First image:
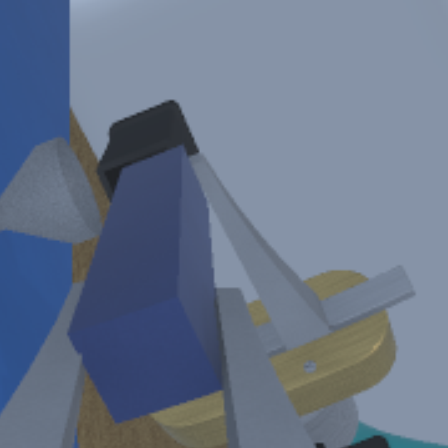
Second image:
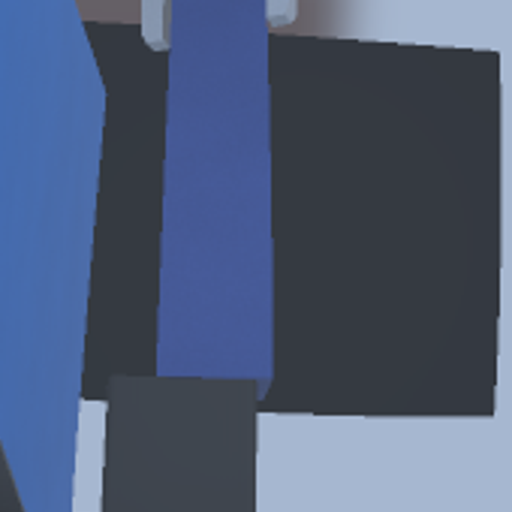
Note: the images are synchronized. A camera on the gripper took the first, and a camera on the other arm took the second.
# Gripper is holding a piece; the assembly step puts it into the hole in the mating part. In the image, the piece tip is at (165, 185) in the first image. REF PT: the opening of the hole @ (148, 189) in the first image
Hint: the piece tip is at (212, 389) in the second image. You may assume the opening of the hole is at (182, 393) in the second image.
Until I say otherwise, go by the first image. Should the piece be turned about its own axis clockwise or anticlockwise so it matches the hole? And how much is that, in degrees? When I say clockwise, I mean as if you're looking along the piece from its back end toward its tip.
0 deg
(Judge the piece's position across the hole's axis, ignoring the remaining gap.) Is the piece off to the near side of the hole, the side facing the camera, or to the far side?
near
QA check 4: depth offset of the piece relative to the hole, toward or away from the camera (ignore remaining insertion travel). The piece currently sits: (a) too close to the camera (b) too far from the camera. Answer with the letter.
a
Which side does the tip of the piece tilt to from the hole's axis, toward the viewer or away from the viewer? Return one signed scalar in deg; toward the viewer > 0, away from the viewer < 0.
0
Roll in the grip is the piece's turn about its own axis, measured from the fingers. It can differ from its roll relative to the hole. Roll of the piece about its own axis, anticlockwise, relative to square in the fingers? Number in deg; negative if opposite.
25
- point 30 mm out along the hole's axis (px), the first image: (141, 226)
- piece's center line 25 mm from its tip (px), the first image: (162, 215)
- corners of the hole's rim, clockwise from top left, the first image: (103, 171), (166, 146), (192, 206), (130, 230)
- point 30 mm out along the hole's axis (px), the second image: (187, 222)
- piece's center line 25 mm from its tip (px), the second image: (214, 245)
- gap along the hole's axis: 1 mm
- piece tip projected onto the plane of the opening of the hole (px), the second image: (212, 393)
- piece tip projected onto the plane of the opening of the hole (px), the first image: (165, 184)
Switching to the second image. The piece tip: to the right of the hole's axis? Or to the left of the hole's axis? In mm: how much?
5 mm right
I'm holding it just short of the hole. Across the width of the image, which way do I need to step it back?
To the left.
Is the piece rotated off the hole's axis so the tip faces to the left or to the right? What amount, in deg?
0 deg
